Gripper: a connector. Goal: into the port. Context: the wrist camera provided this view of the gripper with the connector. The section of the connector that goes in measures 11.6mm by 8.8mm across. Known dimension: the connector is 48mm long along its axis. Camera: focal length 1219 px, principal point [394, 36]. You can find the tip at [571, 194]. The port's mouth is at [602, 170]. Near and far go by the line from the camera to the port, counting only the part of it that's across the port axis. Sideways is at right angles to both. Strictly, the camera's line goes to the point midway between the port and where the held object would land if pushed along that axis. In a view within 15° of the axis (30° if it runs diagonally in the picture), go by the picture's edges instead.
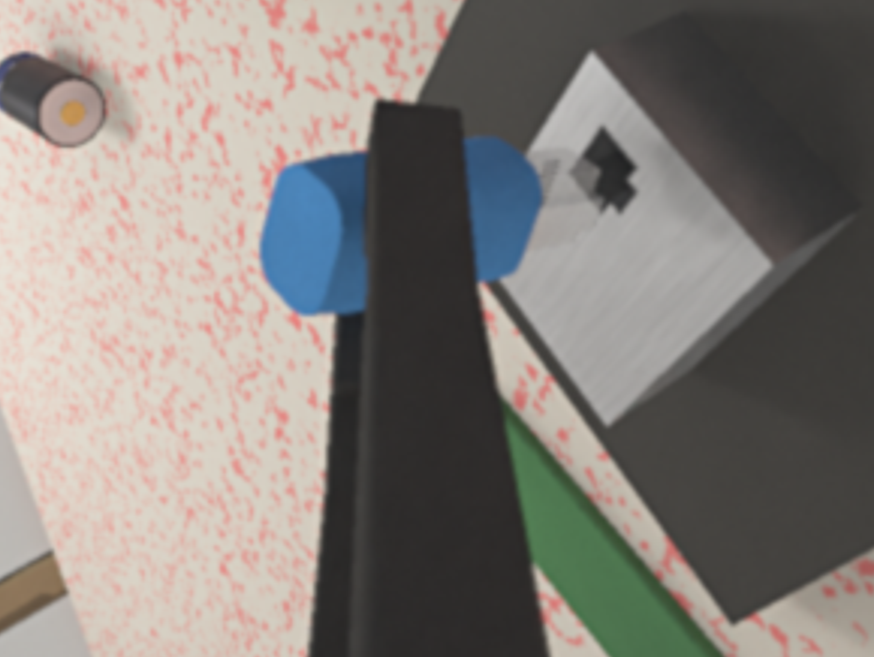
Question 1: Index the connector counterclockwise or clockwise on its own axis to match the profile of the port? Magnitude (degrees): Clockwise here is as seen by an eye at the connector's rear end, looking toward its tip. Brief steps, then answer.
Across its tip, its midline runs from [558, 229] to [584, 158]
Matched to the port, that would run from [548, 217] to [595, 169]
So it's rolled about 23° counterclockwise
So: Clockwise, 23°
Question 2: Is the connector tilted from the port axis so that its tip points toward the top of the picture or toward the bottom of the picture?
Down
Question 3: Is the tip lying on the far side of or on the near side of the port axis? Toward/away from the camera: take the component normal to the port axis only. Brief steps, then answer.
Tip at [571, 194], port at [602, 170]
Gap along the axis ≈ 7.9 mm
Pushed straight in, it lands at [610, 173]
Its miss has a component of 5.6 px to the near side
Scale that way ≈ 4.31 px/mm
Offset = 5.6 / 4.31 = 1.3 mm
So: Near side
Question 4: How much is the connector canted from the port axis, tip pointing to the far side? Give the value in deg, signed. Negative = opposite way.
+14
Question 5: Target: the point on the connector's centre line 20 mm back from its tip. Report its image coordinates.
[470, 210]
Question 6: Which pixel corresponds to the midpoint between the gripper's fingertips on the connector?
[394, 211]
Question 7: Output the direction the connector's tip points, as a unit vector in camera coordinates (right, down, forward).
[0.75, -0.02, 0.66]
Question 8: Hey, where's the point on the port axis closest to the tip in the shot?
[563, 190]
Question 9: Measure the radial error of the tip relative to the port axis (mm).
1.6 mm
